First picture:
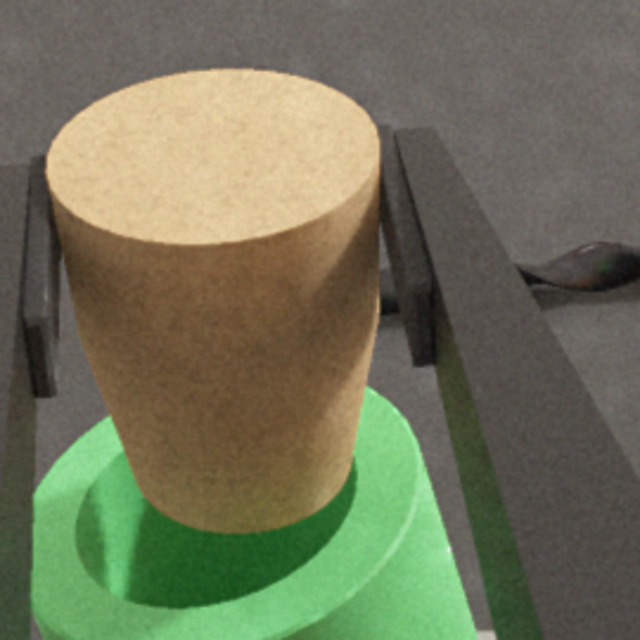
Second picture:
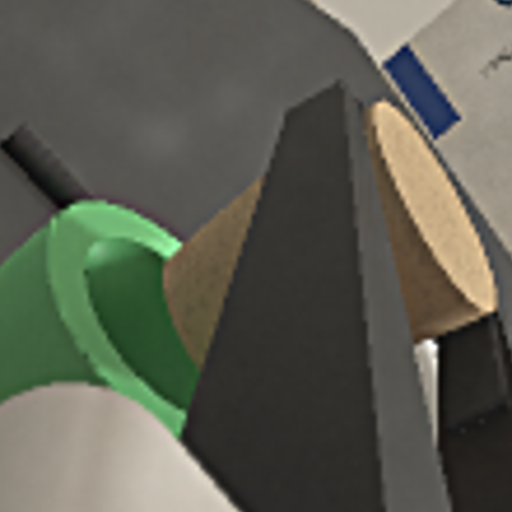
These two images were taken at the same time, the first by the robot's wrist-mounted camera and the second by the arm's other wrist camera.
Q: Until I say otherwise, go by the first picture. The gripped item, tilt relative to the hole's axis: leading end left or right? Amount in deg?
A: Left, 11 deg
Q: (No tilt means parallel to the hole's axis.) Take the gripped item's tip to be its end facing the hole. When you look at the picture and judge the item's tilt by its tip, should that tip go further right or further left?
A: The tip should go further right.
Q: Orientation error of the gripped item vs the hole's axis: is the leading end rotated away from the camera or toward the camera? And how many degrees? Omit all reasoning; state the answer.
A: Away, 2 deg
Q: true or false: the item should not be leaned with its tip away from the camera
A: true
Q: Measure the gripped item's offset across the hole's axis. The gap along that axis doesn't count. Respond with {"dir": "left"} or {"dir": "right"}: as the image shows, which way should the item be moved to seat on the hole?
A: {"dir": "left"}
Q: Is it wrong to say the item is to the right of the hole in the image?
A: No
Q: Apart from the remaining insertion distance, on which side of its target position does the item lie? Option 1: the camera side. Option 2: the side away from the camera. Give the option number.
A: 1
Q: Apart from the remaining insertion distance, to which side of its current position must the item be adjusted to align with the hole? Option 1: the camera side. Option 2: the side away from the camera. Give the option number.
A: 2
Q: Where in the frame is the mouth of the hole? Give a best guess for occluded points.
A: [214, 499]
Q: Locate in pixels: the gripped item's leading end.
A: [241, 458]
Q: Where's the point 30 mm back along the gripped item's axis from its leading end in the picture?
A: [216, 207]
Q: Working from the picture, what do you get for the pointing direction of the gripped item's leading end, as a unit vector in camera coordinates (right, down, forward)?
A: [0.12, 0.90, 0.42]
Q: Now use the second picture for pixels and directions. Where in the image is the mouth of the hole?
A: [166, 325]
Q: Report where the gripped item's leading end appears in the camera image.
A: [209, 325]
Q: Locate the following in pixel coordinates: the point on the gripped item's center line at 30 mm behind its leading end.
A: [395, 226]
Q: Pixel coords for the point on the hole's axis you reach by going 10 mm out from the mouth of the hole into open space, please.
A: [216, 283]
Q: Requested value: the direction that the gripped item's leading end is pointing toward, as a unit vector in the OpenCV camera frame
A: [-0.84, 0.49, 0.25]
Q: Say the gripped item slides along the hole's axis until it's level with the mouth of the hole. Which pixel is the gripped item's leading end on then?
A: [187, 343]
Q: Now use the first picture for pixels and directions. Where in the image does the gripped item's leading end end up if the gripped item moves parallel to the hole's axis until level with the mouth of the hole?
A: [253, 490]
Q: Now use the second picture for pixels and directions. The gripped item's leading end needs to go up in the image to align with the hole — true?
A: Yes
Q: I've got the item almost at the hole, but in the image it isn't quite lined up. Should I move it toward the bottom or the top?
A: top
